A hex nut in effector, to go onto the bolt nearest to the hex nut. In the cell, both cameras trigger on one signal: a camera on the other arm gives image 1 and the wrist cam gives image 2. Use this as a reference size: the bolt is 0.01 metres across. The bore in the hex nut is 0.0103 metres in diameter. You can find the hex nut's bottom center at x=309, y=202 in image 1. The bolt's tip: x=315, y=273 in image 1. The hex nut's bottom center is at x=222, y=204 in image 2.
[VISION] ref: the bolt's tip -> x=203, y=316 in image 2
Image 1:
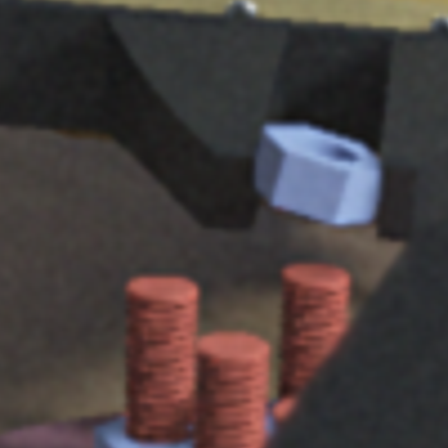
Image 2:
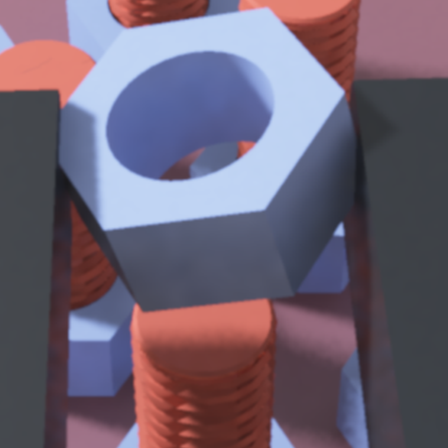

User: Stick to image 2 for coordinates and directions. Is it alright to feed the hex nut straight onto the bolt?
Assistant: No. Tilt the hex nut's back end 14 degrees to the right, pivoting on its bottom. Move the hex nut 1.3 mm to the left and 0.5 mm toward the viewer. Then guide it straight on.
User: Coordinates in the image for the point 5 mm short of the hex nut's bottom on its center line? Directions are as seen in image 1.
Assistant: x=319, y=171
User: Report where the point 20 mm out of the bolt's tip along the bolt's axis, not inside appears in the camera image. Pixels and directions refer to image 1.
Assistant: x=321, y=142
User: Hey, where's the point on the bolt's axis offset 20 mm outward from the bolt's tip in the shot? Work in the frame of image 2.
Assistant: x=201, y=109
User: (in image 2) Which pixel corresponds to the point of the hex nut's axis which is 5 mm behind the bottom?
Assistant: x=203, y=152
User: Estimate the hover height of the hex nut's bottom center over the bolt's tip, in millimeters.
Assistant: 11.0 mm
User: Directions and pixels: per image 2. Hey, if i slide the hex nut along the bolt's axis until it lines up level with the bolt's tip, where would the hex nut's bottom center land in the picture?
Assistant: x=222, y=310
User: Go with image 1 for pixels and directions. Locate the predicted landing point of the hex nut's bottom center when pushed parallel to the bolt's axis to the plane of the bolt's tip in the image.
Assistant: x=306, y=273
